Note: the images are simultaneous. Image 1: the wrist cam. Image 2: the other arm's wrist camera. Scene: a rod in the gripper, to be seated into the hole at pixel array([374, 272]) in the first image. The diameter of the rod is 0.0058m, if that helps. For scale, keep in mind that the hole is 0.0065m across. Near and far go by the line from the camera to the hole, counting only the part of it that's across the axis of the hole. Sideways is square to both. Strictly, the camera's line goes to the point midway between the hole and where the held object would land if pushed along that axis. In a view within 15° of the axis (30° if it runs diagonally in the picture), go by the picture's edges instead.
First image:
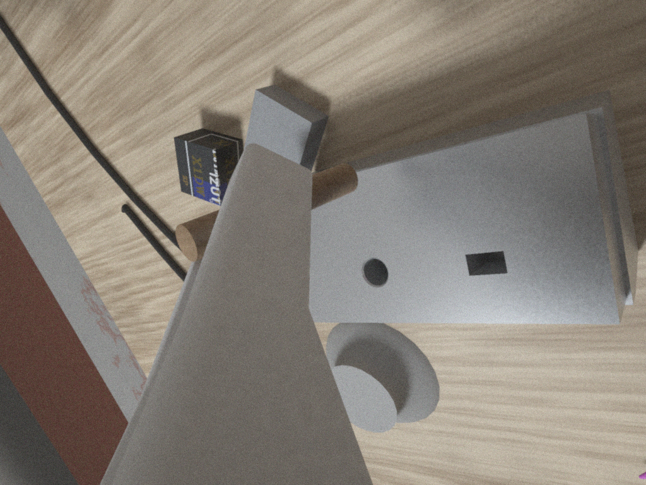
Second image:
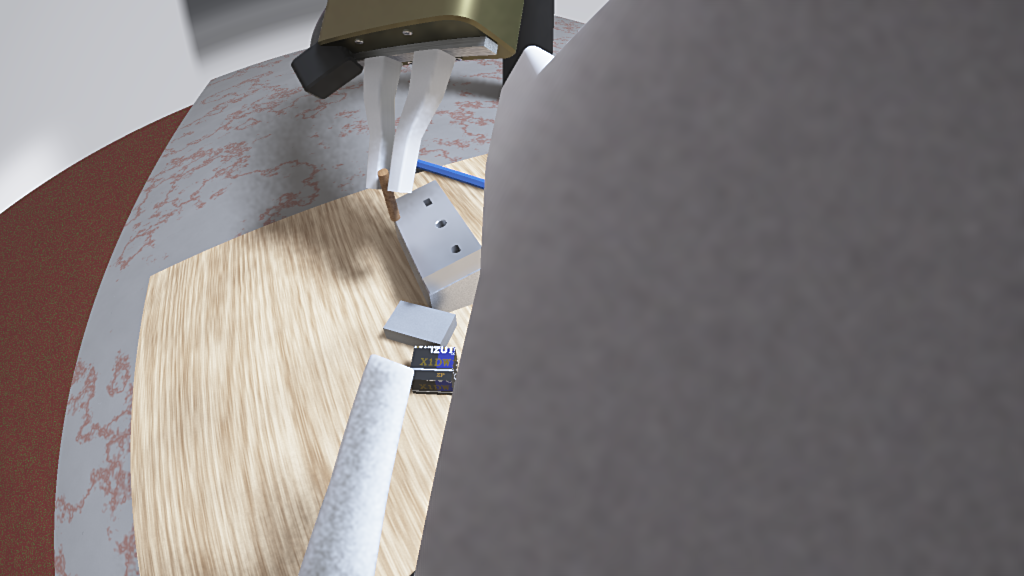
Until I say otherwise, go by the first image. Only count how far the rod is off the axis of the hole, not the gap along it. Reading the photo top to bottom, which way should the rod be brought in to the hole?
Toward the bottom

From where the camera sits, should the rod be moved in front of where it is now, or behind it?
behind

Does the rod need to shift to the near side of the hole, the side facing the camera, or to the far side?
far

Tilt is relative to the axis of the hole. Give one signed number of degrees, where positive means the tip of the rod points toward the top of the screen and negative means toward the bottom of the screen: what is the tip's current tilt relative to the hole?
6

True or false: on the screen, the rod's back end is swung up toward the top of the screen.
False

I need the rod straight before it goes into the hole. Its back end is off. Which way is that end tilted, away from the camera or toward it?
Away from the camera.

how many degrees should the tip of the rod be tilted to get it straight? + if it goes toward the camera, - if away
-12°

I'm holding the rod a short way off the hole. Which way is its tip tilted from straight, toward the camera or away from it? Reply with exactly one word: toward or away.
toward
